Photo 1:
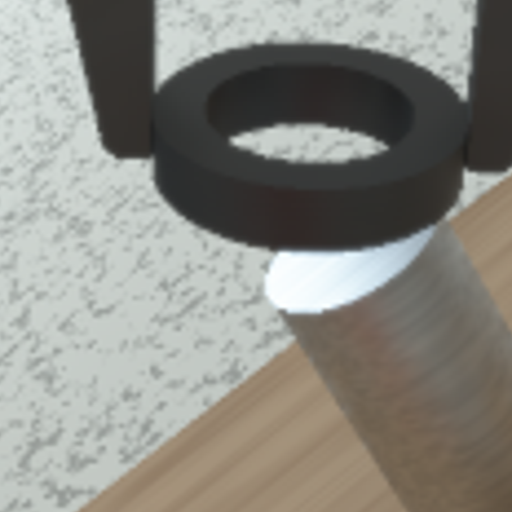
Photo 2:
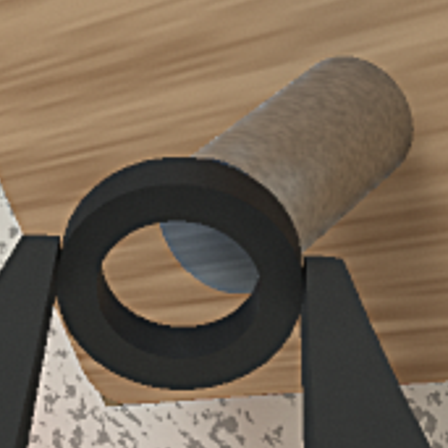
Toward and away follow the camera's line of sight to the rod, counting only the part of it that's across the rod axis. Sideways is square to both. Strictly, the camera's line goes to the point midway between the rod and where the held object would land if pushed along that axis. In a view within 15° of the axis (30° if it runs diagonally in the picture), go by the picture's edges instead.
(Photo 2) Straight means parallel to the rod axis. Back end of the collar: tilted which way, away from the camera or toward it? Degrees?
Toward the camera, 20°
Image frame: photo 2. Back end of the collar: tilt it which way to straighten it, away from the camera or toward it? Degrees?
Away from the camera, 20°
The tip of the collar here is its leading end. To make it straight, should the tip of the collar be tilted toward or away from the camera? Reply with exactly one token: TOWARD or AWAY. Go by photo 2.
TOWARD
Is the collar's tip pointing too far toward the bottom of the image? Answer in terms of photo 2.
No
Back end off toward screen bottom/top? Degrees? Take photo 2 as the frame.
Toward screen bottom, 23°
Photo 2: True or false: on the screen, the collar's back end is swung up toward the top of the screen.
False
